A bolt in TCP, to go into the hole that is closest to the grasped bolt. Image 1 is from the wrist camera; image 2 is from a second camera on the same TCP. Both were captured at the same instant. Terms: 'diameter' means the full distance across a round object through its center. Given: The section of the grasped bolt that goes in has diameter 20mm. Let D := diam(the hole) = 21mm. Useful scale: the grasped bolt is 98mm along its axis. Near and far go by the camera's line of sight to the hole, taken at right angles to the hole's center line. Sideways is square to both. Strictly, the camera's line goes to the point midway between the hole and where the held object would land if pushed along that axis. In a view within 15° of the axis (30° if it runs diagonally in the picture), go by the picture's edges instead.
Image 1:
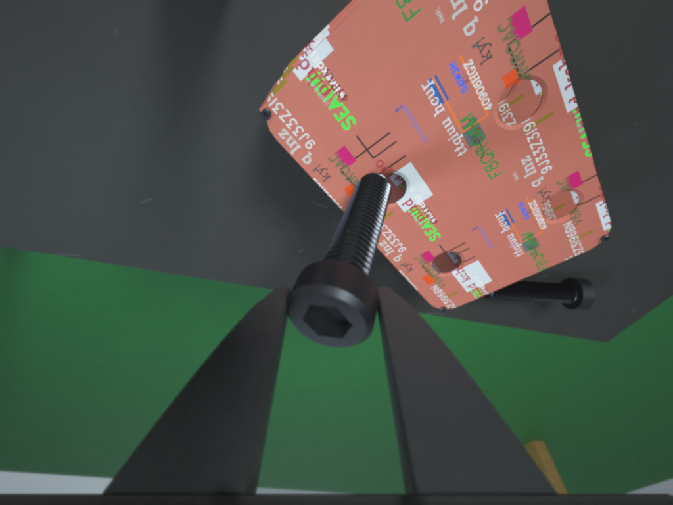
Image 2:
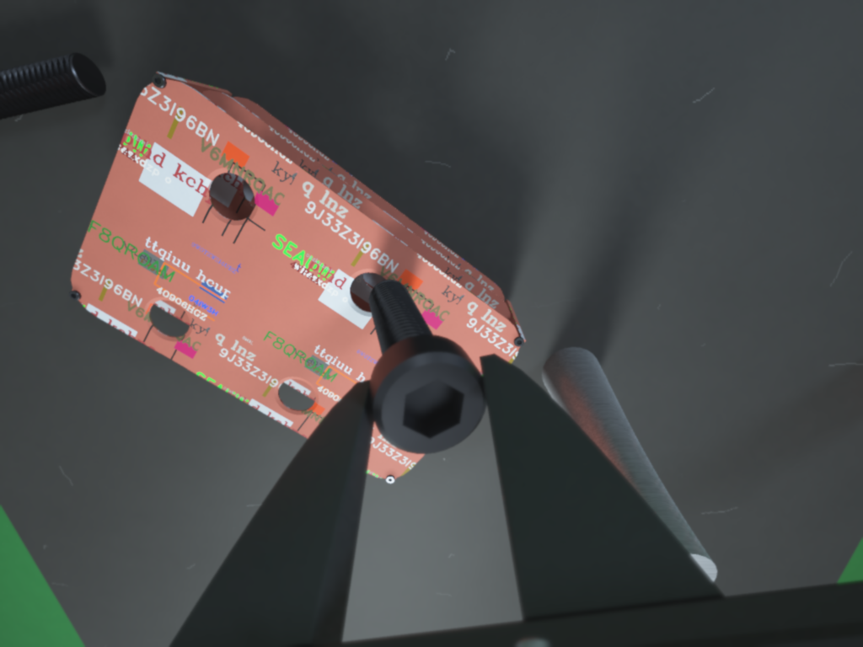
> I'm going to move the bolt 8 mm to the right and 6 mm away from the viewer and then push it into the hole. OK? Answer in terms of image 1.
No. Swing the bolt's rear end 13.7 deg to the right and 5.5 deg away from the viewer, pivoting on its leading end. Then make that move, and guide it straight in.
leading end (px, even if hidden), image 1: (374, 188)
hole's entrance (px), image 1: (388, 190)
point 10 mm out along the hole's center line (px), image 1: (391, 198)
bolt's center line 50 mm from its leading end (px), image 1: (356, 238)
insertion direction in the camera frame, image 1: [0.00, -0.65, 0.76]
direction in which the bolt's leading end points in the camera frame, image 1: [0.25, -0.61, 0.75]
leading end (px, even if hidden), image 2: (389, 298)
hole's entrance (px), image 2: (370, 293)
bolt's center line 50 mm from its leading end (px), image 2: (405, 338)
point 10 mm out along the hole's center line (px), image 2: (366, 300)
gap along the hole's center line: 4 mm
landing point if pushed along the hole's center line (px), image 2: (390, 295)
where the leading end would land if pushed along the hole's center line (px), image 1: (373, 184)
